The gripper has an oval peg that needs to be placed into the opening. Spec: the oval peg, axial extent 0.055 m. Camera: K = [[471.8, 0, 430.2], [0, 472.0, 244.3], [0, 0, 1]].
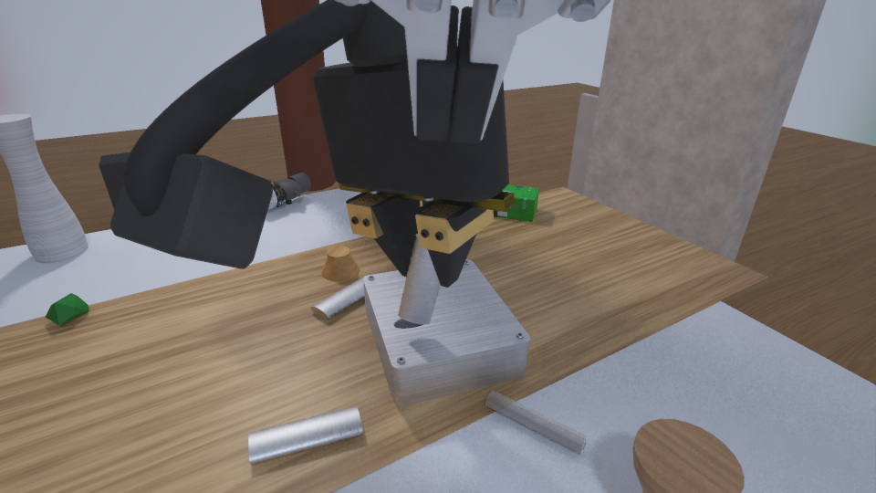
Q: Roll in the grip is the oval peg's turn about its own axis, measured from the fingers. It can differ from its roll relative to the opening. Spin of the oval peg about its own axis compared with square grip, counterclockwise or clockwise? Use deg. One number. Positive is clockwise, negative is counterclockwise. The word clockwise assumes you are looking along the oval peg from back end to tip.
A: -29
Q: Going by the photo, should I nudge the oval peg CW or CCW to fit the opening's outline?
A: Nudge it 25° CCW.
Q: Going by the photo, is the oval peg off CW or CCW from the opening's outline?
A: It's off 25° CW.
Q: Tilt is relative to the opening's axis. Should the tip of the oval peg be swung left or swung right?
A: It should be swung right.
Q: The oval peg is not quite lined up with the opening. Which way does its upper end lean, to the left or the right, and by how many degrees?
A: To the right, 11°
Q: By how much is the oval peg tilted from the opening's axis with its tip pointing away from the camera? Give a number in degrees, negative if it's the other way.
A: 6
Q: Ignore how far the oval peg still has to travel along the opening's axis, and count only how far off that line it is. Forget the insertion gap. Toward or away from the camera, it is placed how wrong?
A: Too much toward the camera
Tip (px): (414, 318)
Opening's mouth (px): (411, 321)
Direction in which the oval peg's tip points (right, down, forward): [-0.20, 0.82, 0.54]
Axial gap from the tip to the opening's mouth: 10 mm
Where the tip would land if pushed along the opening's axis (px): (414, 332)
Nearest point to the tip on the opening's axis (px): (411, 308)
